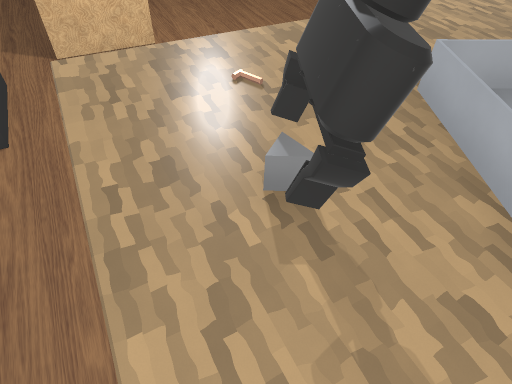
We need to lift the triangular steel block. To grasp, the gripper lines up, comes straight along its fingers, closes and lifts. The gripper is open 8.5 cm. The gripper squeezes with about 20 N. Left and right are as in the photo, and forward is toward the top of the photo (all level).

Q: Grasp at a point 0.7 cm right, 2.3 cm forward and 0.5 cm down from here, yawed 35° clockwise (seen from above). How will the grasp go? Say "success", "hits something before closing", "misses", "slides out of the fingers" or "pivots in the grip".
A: slides out of the fingers
